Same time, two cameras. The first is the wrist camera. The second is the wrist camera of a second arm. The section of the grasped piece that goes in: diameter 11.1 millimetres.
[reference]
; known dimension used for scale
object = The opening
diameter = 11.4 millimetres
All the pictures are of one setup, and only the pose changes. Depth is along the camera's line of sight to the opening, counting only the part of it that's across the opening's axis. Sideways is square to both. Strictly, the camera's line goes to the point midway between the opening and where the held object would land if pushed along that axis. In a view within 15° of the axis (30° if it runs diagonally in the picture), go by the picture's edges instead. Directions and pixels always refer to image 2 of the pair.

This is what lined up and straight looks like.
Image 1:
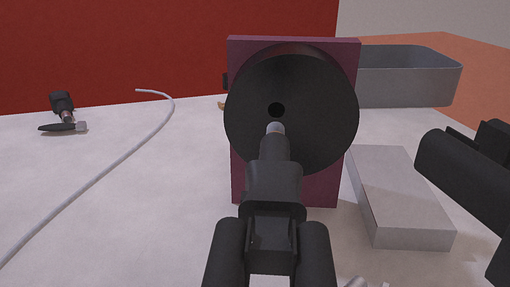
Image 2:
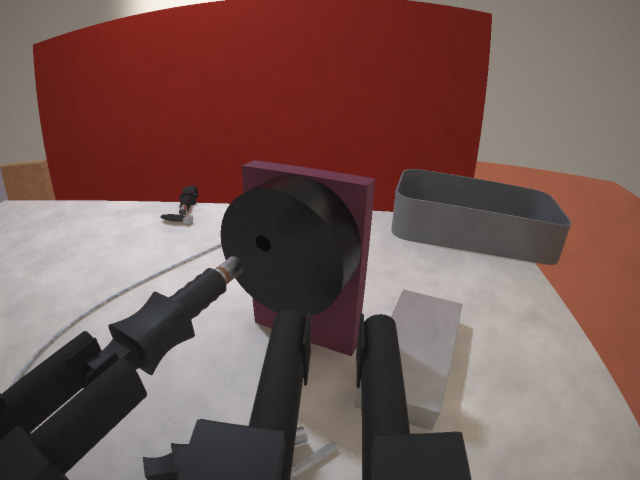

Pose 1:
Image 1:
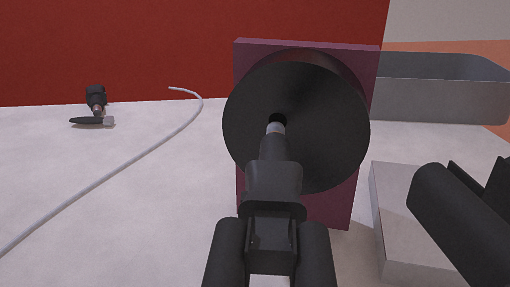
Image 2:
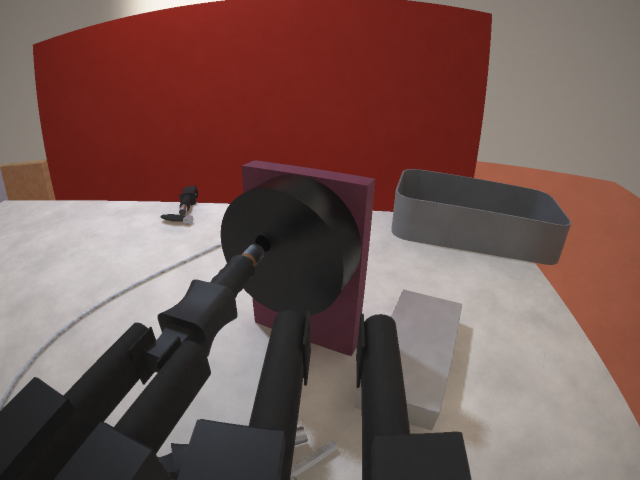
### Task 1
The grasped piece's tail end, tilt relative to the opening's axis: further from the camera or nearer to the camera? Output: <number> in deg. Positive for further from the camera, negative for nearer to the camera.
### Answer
-7
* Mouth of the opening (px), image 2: [262, 243]
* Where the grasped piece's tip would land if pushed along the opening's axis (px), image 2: [263, 246]

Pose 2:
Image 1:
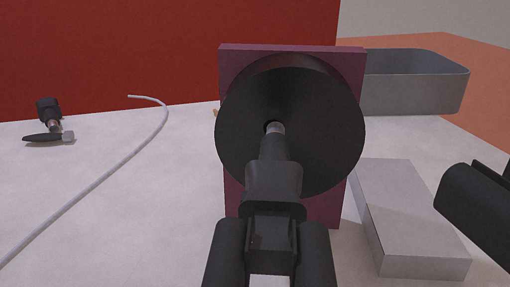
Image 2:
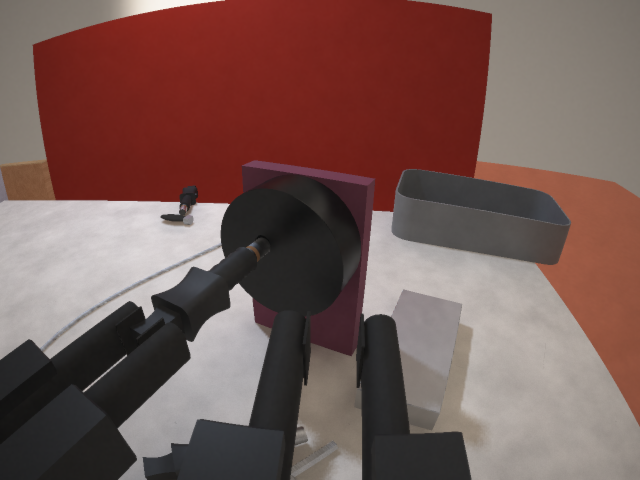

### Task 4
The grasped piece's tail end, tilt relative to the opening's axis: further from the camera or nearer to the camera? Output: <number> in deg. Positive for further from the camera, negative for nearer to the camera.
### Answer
0
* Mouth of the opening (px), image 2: [262, 243]
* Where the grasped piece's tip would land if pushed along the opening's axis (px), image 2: [264, 244]

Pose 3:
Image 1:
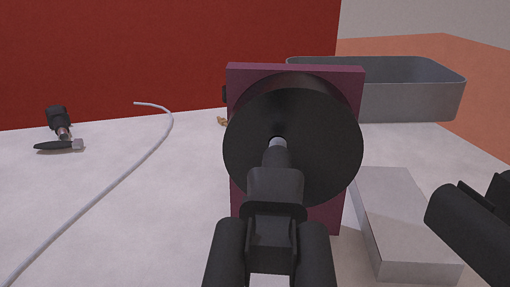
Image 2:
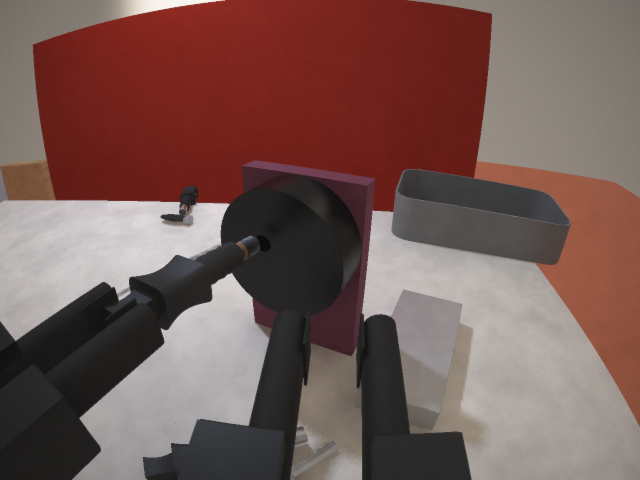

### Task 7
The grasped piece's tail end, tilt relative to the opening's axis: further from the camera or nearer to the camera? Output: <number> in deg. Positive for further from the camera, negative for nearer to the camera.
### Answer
-4
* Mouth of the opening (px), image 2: [262, 243]
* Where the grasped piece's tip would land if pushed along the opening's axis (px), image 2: [262, 237]

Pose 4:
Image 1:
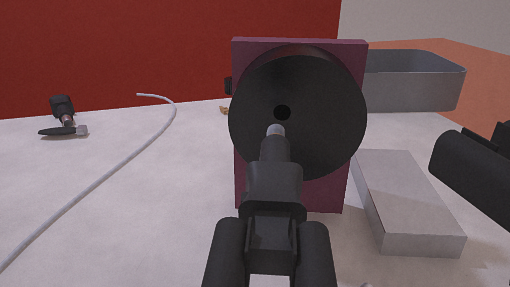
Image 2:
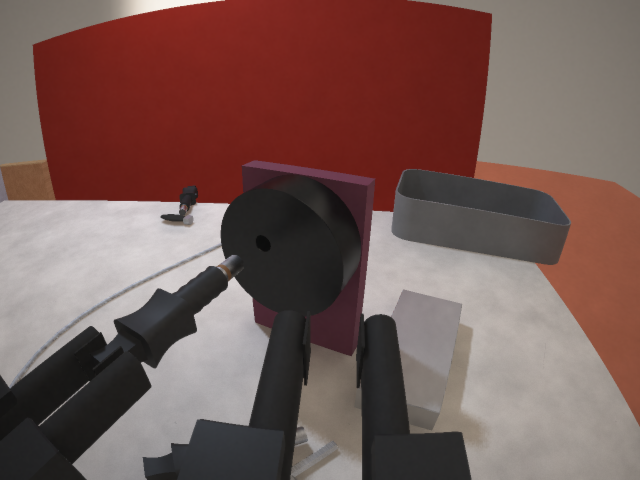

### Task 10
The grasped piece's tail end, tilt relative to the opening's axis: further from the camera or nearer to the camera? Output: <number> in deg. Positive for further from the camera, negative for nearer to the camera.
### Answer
0
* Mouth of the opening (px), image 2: [262, 243]
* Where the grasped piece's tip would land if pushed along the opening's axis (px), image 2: [258, 246]

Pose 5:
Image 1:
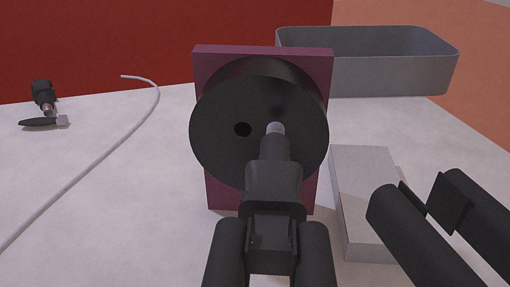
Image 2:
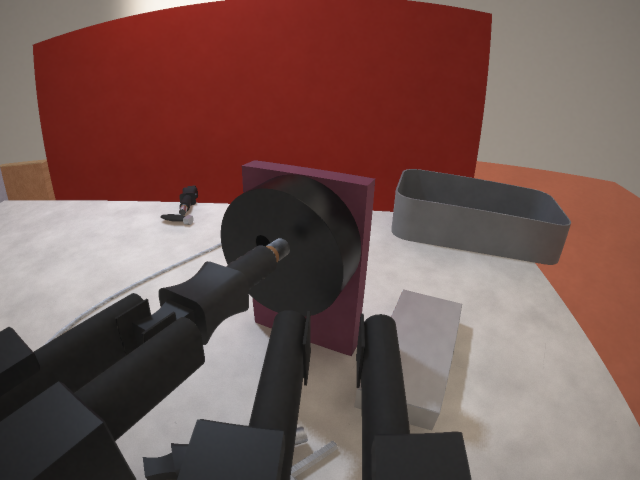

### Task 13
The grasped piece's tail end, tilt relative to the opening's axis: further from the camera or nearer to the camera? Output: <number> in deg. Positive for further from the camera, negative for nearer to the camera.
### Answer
-5
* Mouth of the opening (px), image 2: [262, 243]
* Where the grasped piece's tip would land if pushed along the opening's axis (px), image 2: [291, 239]
